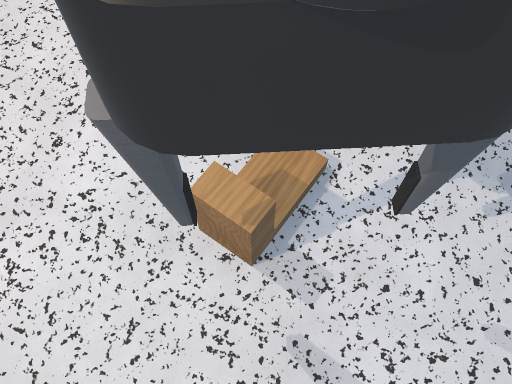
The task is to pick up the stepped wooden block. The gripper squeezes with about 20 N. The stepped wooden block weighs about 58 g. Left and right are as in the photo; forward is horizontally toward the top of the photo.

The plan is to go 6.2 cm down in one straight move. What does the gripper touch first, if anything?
Nothing
